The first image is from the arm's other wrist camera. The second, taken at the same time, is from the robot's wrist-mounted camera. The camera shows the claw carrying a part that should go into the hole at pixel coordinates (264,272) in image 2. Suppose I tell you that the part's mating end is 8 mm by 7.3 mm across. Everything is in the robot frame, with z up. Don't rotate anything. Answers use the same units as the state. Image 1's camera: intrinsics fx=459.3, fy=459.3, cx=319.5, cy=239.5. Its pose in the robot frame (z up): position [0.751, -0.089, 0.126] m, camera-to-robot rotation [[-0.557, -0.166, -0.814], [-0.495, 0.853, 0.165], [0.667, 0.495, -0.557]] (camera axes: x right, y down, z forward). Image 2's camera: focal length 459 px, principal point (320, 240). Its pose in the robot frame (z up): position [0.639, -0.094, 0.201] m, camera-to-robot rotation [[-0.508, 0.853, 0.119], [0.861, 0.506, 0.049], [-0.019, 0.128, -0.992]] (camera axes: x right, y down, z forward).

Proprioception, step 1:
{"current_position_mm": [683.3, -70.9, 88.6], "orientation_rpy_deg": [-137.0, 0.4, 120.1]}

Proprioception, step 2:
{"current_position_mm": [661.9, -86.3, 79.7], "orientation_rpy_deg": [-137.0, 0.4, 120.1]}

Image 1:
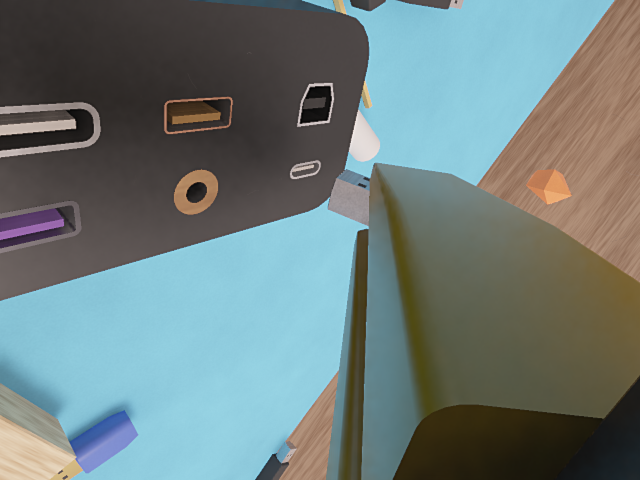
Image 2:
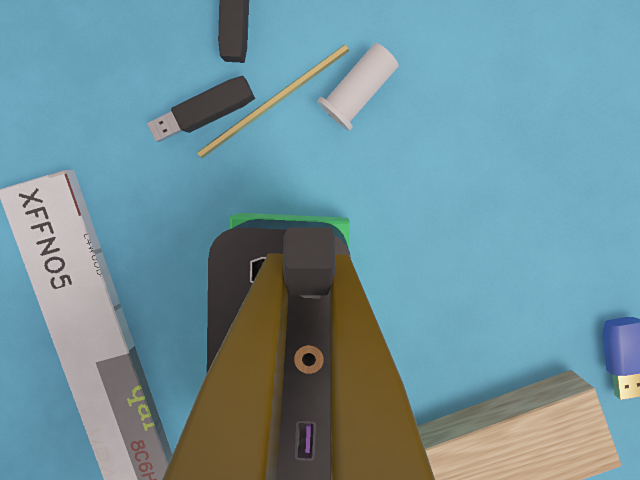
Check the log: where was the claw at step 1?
[683.3, -70.9, 88.6]
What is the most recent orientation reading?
[-137.0, 0.4, 120.1]
